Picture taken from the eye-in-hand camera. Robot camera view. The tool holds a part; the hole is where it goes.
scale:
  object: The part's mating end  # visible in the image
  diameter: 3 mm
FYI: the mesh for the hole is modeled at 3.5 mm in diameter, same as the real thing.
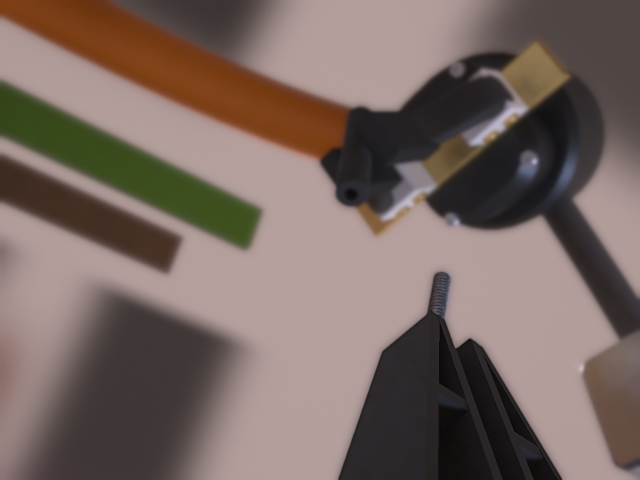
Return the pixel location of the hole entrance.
(351, 194)
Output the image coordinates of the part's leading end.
(442, 277)
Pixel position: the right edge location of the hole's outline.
(358, 195)
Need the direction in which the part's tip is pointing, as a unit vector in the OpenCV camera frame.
[0.25, -0.64, 0.73]
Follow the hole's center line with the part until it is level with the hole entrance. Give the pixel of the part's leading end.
(433, 122)
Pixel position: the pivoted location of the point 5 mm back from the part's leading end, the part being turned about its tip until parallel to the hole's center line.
(443, 298)
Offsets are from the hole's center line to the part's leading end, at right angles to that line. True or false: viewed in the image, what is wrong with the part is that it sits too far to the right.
True
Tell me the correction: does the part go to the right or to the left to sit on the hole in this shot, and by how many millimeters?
To the left, 17.9 millimeters
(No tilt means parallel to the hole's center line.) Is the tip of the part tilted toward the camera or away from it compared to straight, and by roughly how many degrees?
Toward the camera, 4°
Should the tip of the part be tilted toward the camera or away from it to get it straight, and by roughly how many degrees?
Away from the camera, 4°
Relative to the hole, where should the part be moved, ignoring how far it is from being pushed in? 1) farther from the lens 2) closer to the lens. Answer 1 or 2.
1
